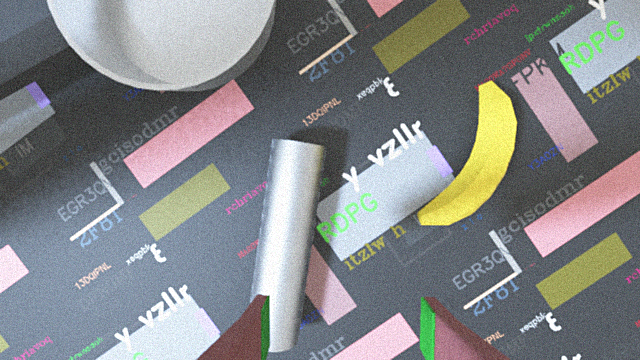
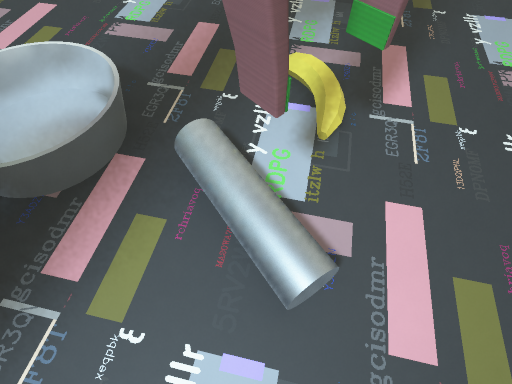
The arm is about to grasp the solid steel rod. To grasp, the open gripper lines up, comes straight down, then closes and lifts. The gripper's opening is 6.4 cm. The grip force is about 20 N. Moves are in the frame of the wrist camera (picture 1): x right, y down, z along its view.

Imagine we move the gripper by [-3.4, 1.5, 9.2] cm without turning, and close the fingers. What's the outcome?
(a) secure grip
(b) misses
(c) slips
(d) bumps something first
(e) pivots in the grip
e

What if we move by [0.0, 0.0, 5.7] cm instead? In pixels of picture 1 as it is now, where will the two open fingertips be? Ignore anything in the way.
[284, 279] and [391, 281]

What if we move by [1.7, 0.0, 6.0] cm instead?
[313, 278] and [418, 279]
